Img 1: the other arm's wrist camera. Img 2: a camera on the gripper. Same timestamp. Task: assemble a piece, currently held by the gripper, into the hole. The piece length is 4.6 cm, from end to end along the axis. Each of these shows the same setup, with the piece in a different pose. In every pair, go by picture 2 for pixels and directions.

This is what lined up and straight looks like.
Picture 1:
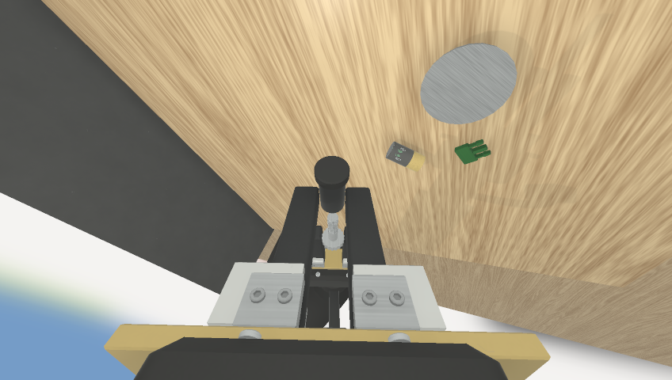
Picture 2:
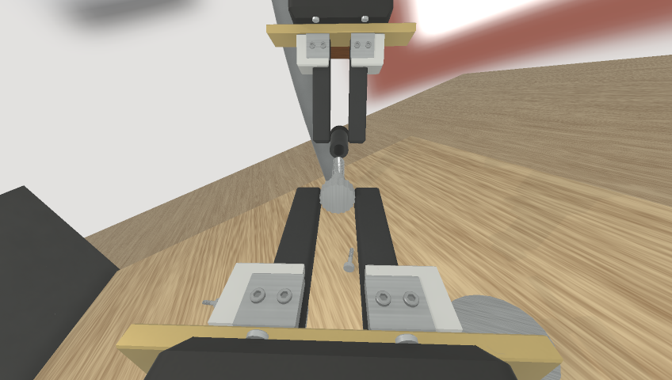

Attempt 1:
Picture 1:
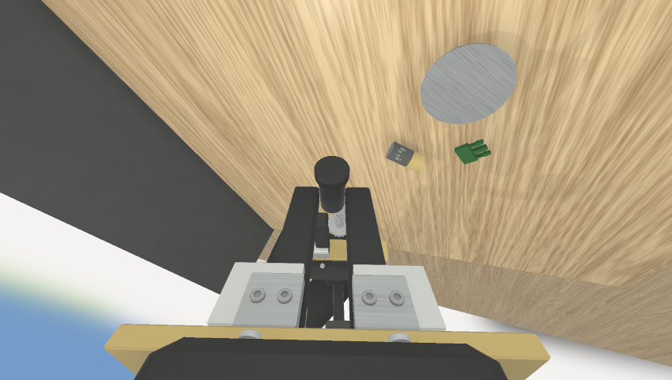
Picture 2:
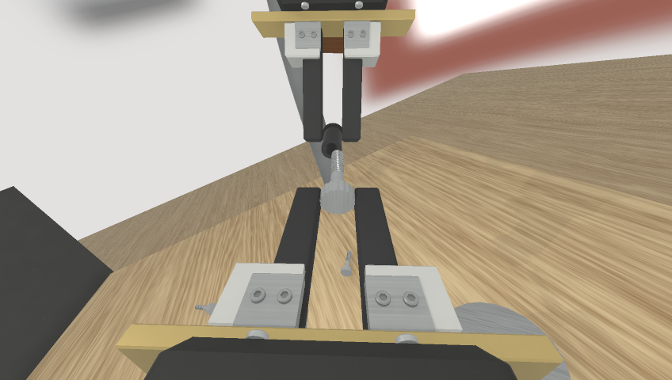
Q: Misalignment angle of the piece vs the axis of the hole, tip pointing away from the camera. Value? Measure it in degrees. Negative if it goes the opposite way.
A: -9

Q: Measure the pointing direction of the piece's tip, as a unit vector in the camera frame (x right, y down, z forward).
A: [0.01, -0.67, 0.74]

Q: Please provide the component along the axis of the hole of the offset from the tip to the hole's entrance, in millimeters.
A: 8.4 mm

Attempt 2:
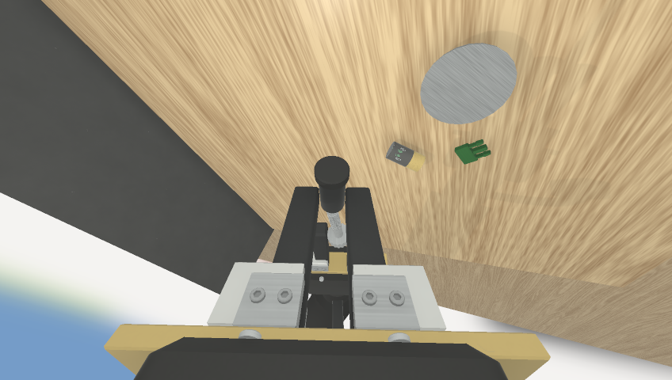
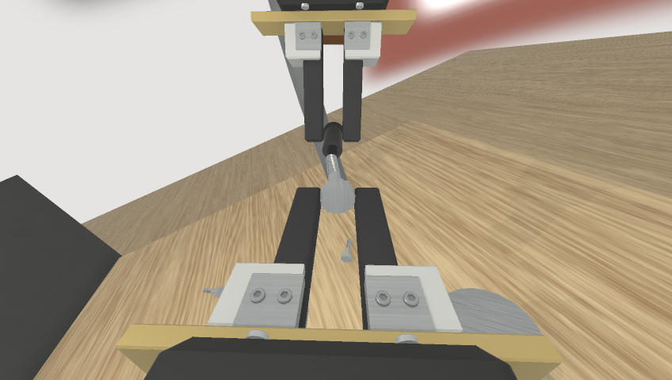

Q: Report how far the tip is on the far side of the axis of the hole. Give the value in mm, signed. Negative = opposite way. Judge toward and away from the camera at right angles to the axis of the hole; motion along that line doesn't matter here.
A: 0.1

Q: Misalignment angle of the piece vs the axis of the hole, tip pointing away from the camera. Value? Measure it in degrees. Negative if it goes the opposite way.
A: 1

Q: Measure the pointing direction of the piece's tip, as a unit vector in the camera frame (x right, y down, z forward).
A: [-0.09, -0.59, 0.80]

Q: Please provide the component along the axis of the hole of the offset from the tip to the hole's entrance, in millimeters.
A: 12.3 mm
